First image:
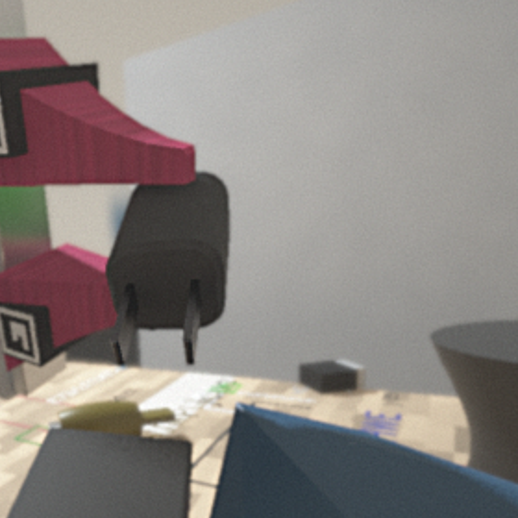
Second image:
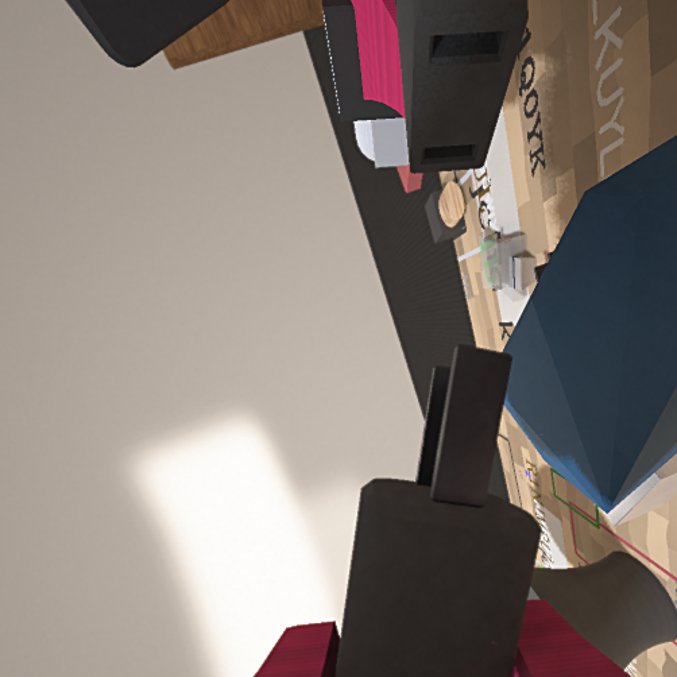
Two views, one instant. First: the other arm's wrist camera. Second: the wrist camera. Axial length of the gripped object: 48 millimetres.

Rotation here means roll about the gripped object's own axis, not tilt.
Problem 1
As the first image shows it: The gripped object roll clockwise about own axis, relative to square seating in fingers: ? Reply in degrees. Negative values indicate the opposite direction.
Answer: -5
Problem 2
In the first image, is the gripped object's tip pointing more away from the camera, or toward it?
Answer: toward
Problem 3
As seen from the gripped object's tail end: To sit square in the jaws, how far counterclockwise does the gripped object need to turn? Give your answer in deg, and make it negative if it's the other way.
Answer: 5
